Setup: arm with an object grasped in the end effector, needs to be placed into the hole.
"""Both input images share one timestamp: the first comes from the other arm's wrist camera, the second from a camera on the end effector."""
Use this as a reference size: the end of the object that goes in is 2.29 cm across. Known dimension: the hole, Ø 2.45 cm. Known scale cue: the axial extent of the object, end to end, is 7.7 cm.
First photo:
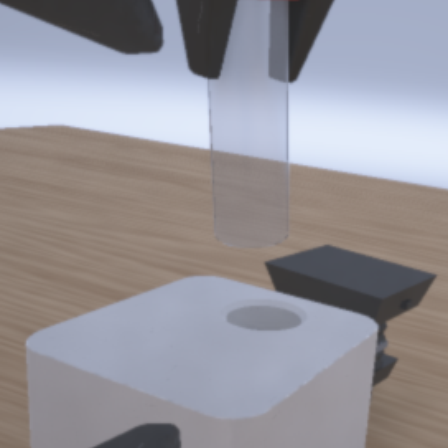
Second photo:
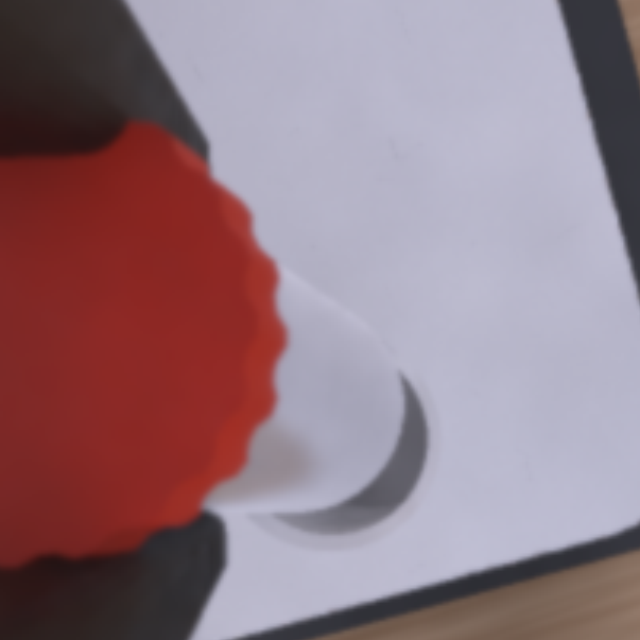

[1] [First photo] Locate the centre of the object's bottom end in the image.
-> x=252, y=236
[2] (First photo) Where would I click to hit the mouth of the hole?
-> x=264, y=313
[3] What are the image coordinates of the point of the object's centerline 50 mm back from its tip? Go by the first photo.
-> x=247, y=69
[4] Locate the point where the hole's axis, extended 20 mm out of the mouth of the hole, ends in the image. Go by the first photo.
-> x=267, y=254
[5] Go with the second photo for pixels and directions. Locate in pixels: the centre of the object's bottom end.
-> x=299, y=406
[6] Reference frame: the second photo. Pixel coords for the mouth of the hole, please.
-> x=328, y=439
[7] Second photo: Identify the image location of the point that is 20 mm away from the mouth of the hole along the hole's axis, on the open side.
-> x=295, y=451
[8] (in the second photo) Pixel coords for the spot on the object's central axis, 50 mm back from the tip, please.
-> x=155, y=363
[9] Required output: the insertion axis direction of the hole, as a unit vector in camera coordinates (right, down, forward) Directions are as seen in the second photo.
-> [-0.02, -0.05, 1.00]
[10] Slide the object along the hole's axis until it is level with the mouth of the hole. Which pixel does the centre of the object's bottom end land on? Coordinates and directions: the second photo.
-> x=342, y=396
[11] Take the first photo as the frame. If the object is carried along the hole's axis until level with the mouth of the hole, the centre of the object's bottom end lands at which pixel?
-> x=248, y=315
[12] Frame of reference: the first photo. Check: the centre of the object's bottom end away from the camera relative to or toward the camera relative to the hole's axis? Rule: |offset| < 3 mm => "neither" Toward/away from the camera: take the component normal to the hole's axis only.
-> neither
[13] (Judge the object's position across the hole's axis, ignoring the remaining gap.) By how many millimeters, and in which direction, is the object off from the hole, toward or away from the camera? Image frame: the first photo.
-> 2 mm toward the camera
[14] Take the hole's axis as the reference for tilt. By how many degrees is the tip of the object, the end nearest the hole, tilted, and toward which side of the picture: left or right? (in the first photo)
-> 4.1° to the right
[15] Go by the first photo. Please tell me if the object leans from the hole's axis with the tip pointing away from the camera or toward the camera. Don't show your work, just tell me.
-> Away
